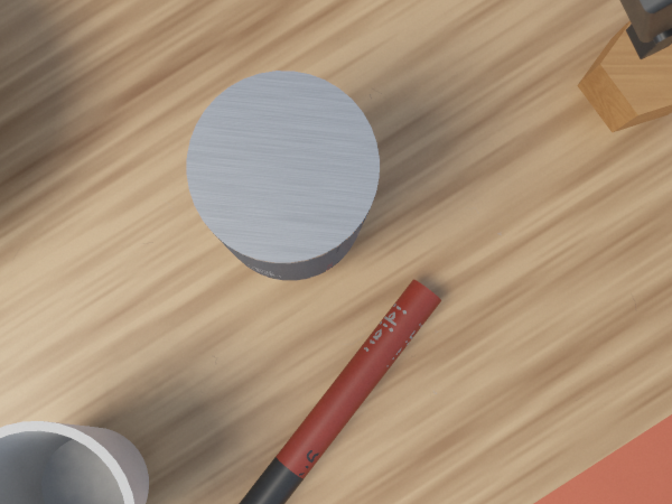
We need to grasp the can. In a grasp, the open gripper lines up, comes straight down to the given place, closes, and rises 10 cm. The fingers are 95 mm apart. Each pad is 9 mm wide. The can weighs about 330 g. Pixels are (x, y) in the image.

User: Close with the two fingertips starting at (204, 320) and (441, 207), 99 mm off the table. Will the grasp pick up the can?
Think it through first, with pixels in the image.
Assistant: Way in: clear.
The fingers overlap it by 23 mm from their tips.
They meet a corner or a slope.
That's too steep for friction to hold.
Answer: No
